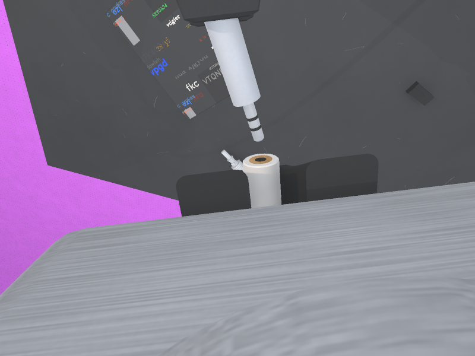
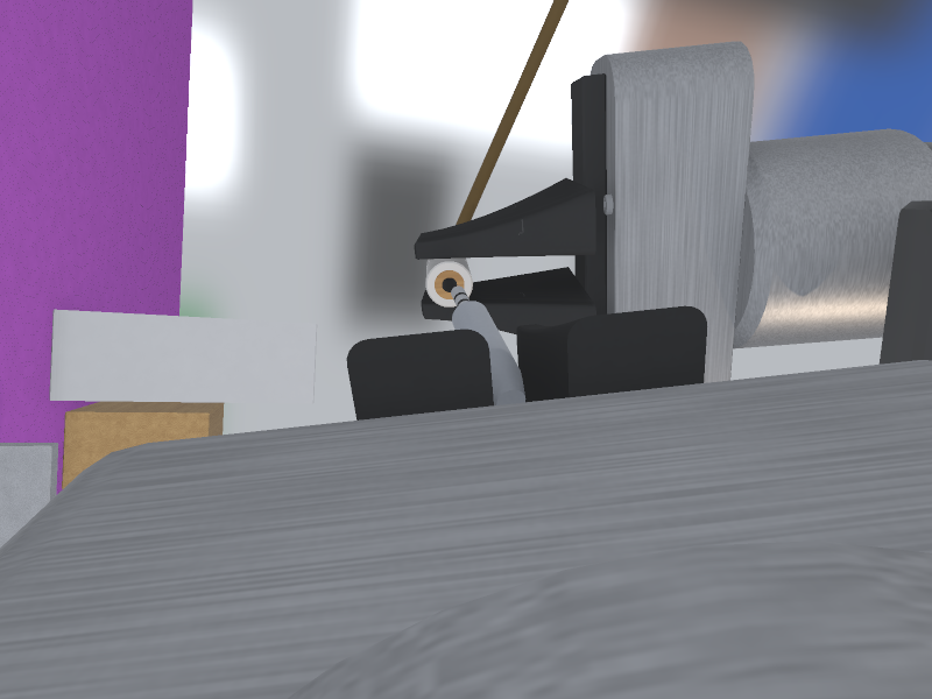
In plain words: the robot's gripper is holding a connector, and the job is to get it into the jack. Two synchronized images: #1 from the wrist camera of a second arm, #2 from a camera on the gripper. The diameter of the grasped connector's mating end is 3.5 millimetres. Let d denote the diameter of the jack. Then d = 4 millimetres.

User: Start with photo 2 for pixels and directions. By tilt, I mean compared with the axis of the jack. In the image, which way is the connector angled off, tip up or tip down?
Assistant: Tip up
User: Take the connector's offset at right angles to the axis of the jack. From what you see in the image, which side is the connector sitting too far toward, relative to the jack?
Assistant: The right
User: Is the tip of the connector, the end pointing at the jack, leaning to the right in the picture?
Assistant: No
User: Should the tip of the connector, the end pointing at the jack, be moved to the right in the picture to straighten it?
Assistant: Yes
